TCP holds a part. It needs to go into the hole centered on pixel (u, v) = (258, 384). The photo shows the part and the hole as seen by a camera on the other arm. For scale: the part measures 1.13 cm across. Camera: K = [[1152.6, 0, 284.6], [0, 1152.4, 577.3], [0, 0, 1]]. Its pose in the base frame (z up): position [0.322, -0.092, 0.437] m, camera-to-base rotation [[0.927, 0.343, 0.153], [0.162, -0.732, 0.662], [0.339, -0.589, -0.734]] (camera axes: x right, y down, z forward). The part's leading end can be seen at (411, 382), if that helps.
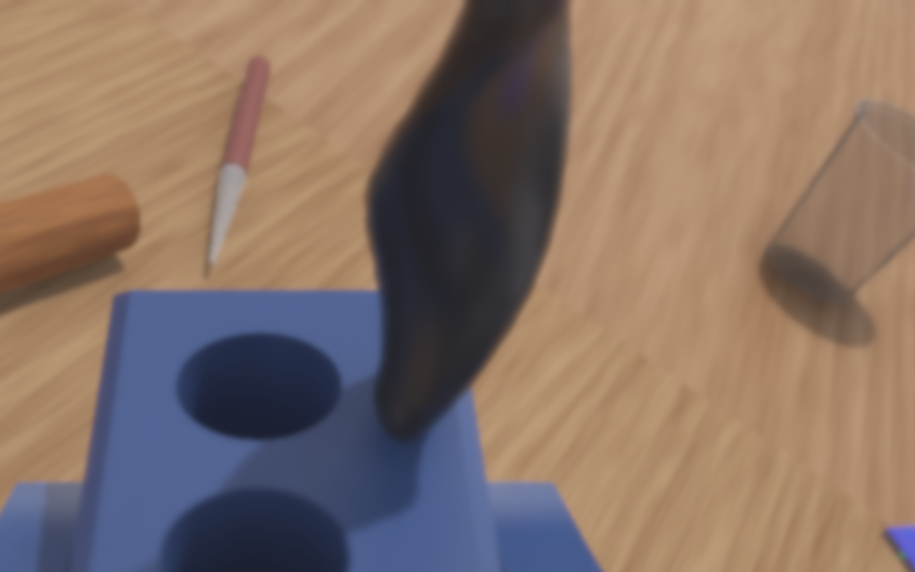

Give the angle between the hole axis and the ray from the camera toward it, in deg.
50

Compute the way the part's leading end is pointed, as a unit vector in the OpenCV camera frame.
[-0.10, 0.56, 0.82]

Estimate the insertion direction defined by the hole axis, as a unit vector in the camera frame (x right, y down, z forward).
[0.00, 0.65, 0.76]

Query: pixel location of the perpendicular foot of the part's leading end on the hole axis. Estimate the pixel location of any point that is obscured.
(258, 360)

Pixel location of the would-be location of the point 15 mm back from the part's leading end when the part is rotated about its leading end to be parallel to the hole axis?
(433, 183)

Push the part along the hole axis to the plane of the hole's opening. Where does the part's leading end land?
(409, 406)

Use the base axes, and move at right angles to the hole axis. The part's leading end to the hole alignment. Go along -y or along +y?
+y

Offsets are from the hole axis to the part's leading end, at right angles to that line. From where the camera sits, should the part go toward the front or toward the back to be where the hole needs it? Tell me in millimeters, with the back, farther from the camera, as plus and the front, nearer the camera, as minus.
+1.8 mm

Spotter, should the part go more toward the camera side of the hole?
No

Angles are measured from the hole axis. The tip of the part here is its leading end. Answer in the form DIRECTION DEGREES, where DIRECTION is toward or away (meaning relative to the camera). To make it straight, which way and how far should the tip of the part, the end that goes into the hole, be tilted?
toward 6

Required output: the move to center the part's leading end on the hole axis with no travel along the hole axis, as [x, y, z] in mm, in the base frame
[-10.2, 0.7, -3.7]

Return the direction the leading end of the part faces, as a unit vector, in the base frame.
[0.22, 0.12, -0.97]

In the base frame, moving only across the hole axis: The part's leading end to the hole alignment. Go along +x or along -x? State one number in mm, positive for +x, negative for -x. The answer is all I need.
-10.2
